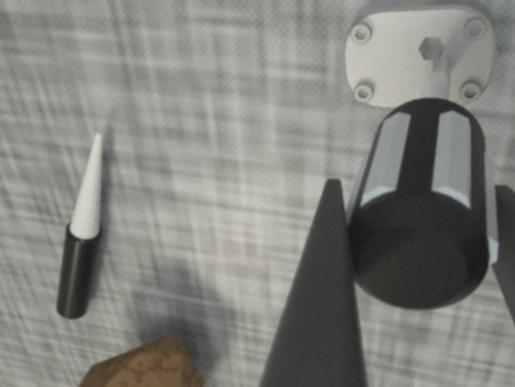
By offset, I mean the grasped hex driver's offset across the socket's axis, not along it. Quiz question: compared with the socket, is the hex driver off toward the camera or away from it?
Away from it
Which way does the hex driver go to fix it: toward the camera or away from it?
Toward the camera, 5.0 mm.
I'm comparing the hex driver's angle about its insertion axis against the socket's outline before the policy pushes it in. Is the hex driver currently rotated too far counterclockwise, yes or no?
No.
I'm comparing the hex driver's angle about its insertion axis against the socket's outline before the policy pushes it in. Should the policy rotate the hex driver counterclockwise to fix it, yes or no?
Yes.
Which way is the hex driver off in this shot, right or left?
It's off to the right.
